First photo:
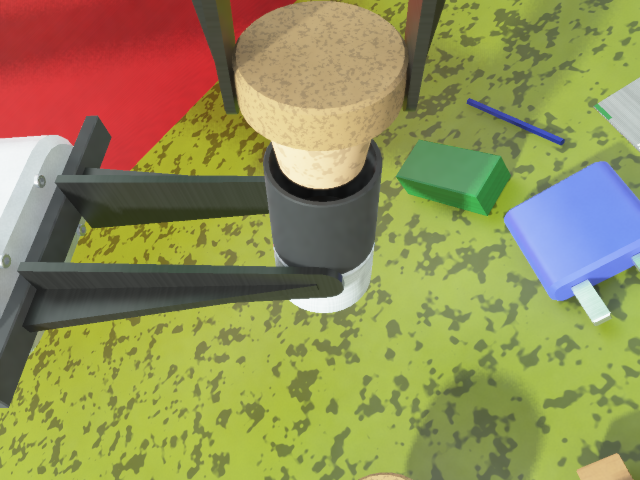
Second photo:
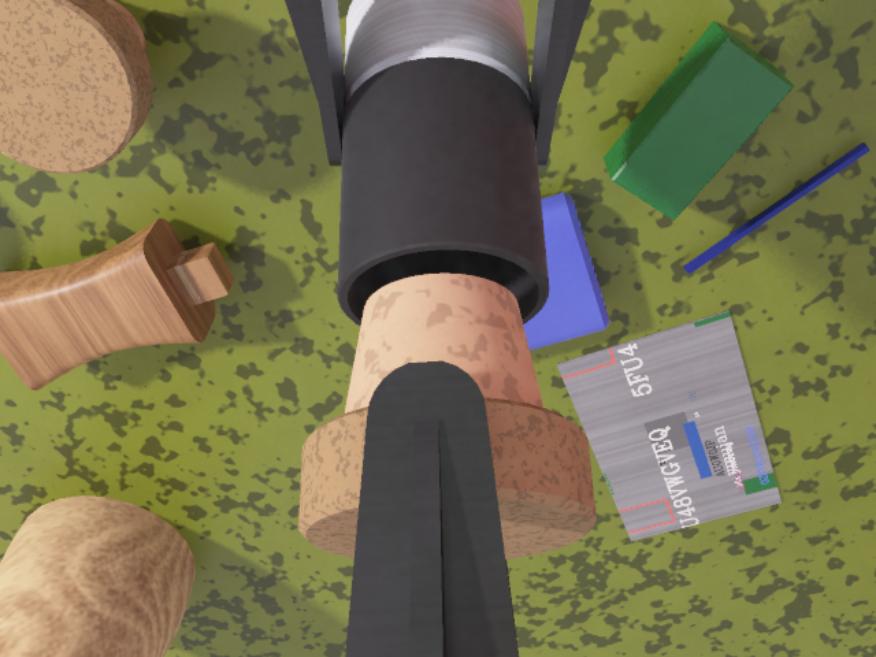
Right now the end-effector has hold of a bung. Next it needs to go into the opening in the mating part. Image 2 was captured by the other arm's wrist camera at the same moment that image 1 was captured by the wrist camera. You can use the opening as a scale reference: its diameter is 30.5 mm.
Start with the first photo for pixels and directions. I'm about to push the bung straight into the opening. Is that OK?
Yes. It's lined up and straight, so guide it straight in.
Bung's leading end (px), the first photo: (321, 155)
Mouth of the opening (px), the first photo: (322, 159)
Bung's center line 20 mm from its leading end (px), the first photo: (320, 100)
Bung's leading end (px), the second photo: (441, 312)
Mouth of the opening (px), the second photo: (443, 300)
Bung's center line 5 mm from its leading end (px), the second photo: (442, 340)
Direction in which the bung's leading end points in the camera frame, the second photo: [-0.02, -0.89, 0.45]
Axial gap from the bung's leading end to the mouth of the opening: 2.3 mm
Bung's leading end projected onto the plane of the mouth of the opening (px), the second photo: (440, 299)
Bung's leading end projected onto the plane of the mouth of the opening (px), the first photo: (321, 160)
